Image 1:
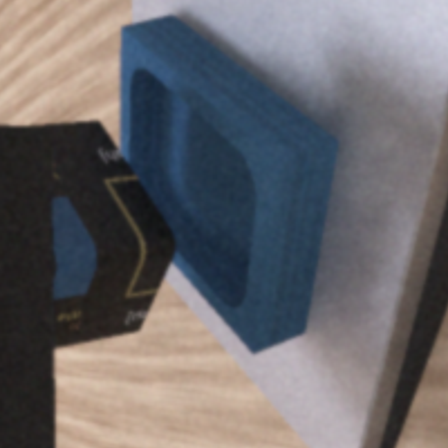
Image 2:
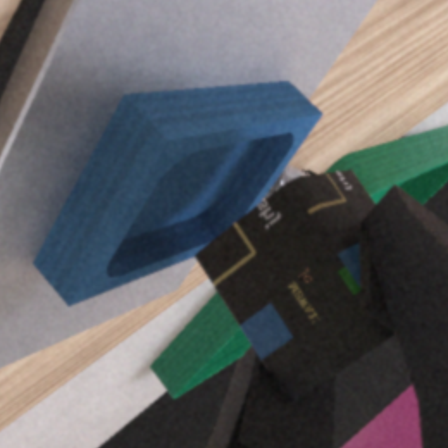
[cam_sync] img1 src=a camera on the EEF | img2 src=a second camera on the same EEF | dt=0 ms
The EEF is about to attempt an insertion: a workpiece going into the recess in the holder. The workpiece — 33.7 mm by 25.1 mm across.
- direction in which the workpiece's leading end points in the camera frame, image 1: [0.87, -0.11, 0.47]

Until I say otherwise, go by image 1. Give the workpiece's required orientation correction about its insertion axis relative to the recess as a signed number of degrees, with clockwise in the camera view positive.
-11°

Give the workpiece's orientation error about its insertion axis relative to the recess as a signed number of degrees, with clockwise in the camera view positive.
11°
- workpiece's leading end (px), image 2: [279, 210]
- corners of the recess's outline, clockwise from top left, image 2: [174, 155], [304, 129], [230, 234], [94, 286]
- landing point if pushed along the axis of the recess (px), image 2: [239, 170]

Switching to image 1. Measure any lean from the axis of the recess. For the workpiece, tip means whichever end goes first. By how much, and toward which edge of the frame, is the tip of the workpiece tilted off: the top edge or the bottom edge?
9° toward the bottom edge

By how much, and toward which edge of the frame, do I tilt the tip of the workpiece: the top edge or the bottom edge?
9° toward the top edge
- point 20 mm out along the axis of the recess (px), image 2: [275, 274]
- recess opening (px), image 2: [207, 201]
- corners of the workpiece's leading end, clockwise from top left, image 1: [94, 112], [180, 242], [135, 340], [62, 210]
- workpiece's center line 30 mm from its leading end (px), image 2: [367, 341]
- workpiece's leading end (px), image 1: [115, 224]

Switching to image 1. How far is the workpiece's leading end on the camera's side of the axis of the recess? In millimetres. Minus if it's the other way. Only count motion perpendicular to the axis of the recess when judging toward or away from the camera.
-8.4

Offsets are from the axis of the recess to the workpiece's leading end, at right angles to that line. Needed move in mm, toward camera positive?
8.4 mm

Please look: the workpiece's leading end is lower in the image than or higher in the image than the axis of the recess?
lower
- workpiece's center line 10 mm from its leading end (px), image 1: [65, 231]

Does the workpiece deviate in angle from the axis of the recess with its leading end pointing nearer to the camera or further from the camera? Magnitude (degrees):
further, 8°

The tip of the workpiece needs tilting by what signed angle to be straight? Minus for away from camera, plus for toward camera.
+8°
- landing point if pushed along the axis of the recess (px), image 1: [170, 206]
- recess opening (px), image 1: [184, 185]
